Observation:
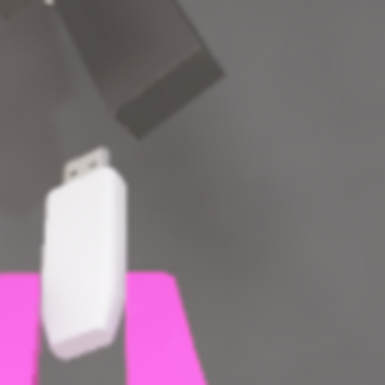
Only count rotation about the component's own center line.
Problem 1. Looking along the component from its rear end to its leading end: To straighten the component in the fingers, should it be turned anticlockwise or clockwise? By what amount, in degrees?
clockwise, 31.2°
